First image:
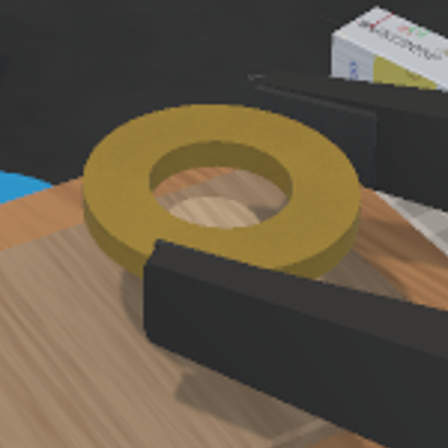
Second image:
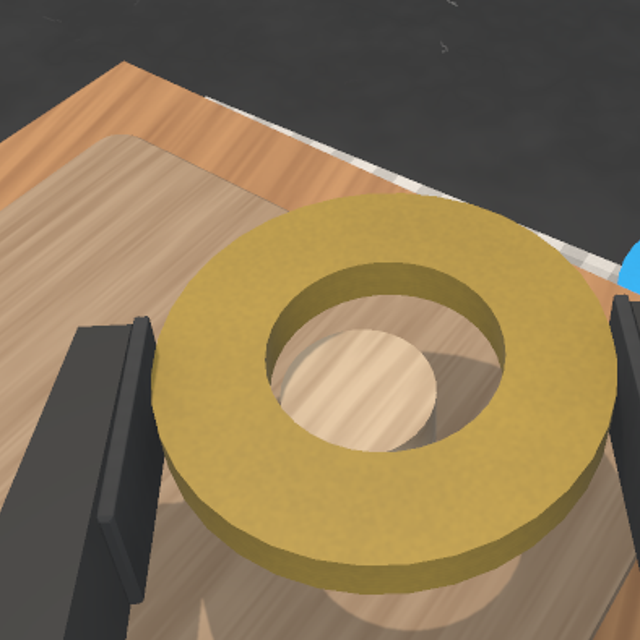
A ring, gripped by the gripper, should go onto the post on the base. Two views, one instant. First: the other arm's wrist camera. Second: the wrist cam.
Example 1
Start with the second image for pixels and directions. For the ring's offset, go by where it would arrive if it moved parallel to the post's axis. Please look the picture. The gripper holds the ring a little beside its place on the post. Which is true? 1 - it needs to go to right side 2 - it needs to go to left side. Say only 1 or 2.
2
